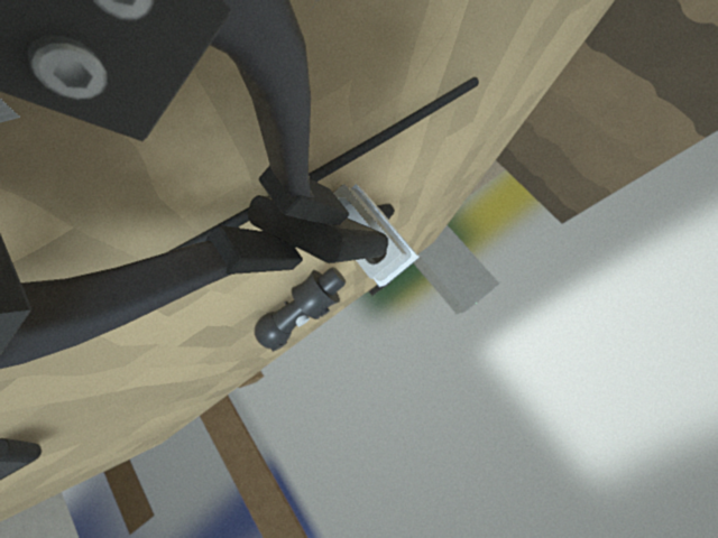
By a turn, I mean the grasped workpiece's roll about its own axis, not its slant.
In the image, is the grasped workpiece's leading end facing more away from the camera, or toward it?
Away

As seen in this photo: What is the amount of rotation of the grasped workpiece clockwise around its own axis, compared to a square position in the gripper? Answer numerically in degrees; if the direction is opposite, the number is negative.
-26

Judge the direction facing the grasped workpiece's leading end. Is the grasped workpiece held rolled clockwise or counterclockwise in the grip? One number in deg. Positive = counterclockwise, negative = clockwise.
-26
